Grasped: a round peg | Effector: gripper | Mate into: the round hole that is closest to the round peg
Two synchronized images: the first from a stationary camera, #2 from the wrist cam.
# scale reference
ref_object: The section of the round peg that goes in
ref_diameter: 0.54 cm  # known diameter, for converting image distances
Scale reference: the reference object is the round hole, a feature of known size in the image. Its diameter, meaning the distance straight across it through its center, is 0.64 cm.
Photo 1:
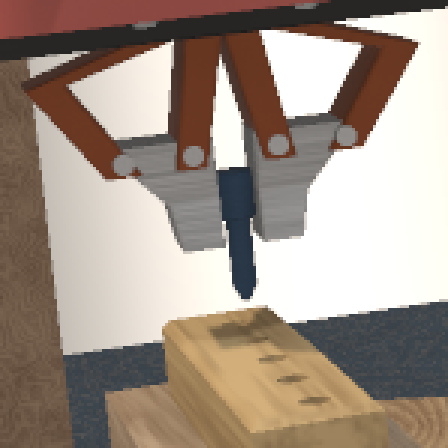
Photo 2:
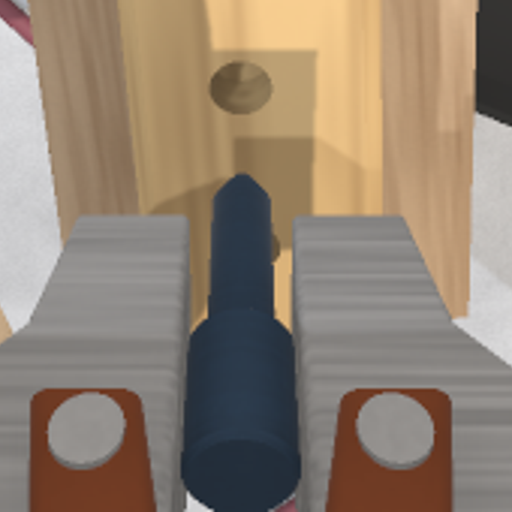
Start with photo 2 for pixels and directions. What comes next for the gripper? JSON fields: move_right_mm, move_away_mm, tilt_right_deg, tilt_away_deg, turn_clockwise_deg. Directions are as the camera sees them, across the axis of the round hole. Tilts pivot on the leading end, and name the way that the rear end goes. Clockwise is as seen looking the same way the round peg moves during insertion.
{"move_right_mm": -0.1, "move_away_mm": -4.1, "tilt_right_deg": 0, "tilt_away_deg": 0, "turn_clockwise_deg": 0}
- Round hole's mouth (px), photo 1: (253, 340)
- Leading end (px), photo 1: (246, 299)
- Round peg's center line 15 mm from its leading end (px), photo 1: (238, 232)
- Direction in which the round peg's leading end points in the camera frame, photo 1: [0.10, 0.99, 0.08]
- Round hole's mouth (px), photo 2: (240, 88)
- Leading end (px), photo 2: (241, 180)
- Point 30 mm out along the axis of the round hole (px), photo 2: (240, 335)
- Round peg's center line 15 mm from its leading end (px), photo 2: (241, 309)
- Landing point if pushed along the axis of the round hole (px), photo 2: (241, 122)
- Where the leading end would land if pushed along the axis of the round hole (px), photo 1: (250, 337)
